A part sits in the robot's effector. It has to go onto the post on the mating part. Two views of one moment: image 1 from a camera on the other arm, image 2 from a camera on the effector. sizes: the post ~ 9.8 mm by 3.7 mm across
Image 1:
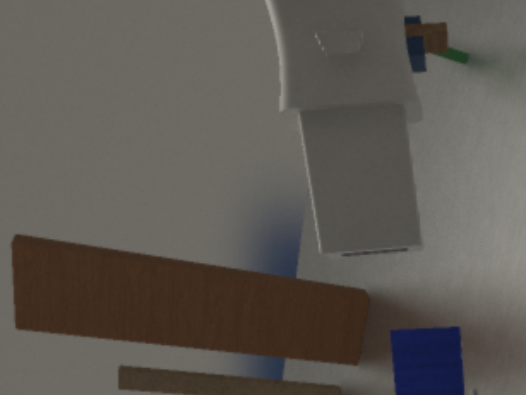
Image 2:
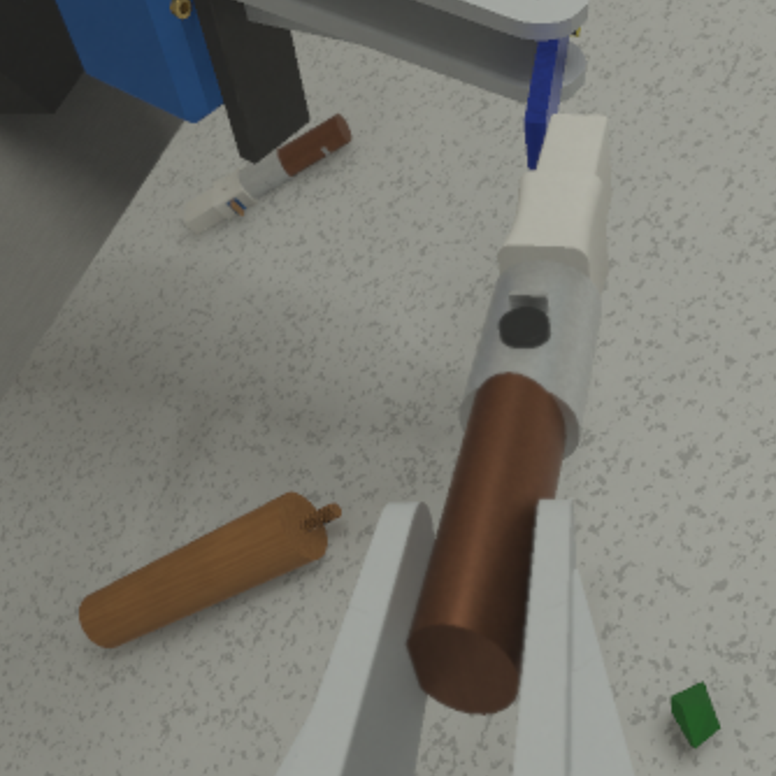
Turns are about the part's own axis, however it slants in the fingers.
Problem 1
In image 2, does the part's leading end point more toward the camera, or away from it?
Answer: away
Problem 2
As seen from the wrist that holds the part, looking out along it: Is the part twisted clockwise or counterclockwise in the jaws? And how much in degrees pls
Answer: 1.9 degrees counterclockwise
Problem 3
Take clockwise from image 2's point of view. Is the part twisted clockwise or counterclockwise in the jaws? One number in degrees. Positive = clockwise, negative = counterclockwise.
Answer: -1.9
